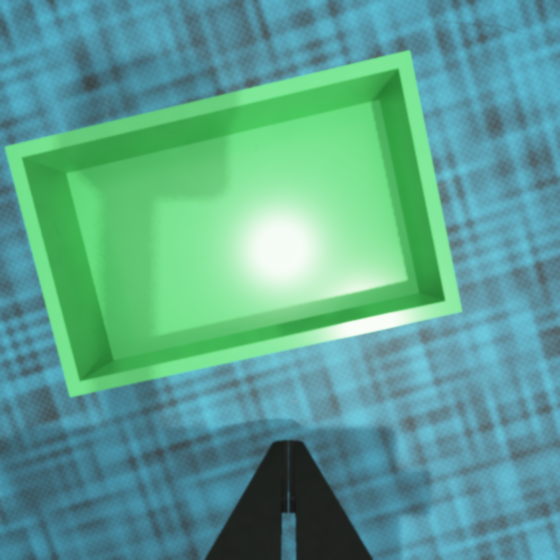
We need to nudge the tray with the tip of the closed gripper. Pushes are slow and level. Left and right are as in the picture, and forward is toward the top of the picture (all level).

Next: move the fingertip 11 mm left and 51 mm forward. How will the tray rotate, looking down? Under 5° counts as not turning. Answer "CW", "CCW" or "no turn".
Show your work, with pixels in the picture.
The push goes from (288, 446) to (254, 293).
In the picture, it goes mostly up.
The center of mass is at (241, 232).
The push's line passes through the center of mass.
Pushing up, through the center of mass, slides it with almost no turn.
Answer: no turn
